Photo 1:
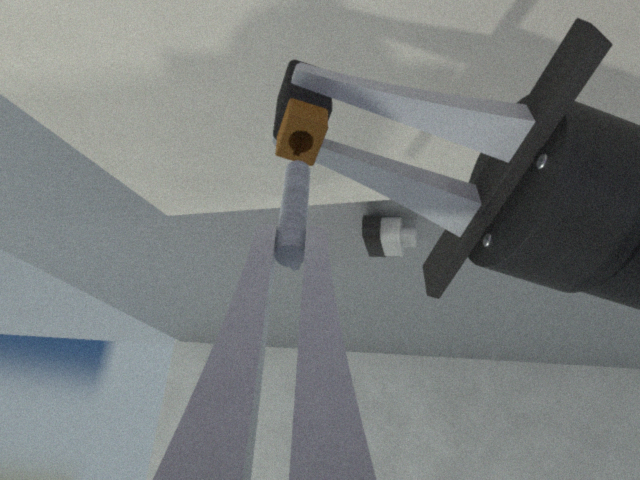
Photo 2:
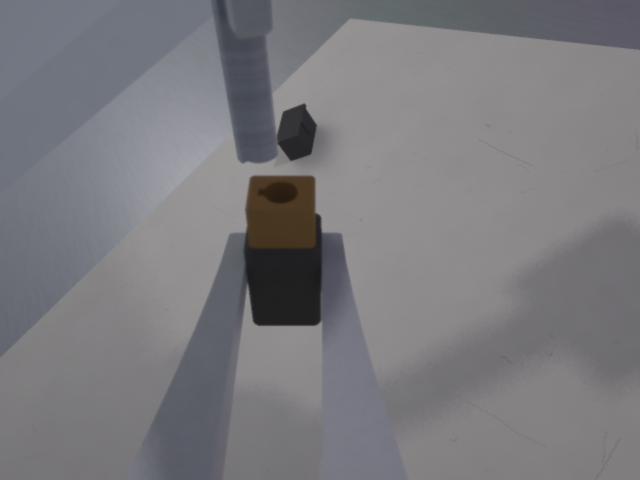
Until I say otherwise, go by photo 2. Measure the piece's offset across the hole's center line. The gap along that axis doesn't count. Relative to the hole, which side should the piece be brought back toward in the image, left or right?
Right
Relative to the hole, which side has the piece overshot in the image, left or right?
Left
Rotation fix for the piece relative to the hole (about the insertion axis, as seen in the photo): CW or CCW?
CW
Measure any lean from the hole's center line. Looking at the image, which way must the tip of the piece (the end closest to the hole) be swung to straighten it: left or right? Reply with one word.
left
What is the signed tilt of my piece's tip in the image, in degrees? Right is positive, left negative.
2°
